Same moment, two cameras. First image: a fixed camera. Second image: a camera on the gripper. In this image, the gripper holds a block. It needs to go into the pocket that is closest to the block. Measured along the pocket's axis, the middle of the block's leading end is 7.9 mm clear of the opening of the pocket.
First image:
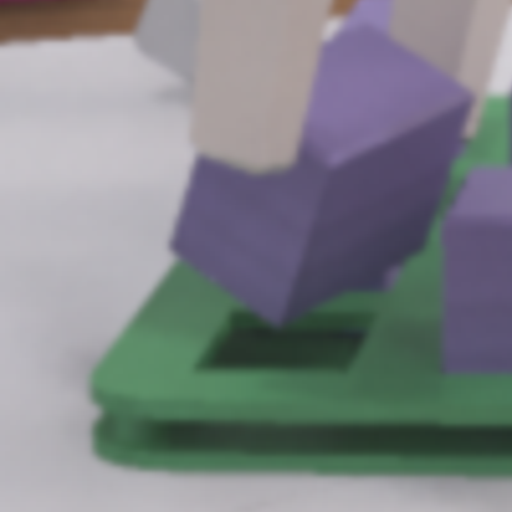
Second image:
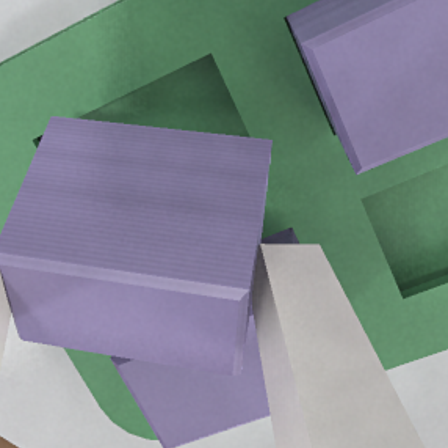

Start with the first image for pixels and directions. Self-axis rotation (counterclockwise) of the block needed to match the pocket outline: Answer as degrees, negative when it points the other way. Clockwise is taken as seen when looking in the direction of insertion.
28.1
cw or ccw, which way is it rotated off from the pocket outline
cw
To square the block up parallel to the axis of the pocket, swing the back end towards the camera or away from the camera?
away
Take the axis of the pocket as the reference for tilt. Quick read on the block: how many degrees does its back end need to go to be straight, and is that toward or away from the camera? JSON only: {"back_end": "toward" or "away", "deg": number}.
{"back_end": "away", "deg": 21.7}
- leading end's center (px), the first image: (295, 256)
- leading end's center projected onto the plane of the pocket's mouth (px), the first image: (297, 334)
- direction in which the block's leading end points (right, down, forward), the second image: [0.23, -0.75, 0.62]
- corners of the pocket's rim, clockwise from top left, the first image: (231, 310), (379, 312), (347, 372), (191, 370)
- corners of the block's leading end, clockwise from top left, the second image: (60, 117), (265, 139), (256, 221), (74, 198)
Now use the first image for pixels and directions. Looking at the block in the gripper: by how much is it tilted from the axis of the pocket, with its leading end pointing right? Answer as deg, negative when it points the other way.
-15.8
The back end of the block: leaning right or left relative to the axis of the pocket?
right
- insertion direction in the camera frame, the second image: [0.11, -0.41, 0.91]
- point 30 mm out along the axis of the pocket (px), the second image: (117, 264)
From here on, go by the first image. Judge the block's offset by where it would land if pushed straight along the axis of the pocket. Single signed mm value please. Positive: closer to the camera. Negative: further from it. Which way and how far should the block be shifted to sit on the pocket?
2.2
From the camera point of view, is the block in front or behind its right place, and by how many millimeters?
Behind, 2.2 mm
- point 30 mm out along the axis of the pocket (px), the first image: (281, 38)
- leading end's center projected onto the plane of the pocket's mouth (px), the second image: (166, 149)
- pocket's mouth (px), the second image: (146, 152)
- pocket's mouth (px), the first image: (287, 340)
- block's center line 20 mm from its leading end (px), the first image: (348, 89)
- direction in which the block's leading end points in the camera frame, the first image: [-0.27, 0.80, 0.53]
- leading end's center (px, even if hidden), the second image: (161, 171)
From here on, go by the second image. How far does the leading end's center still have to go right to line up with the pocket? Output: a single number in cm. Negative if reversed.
-0.22
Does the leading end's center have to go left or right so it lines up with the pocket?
left
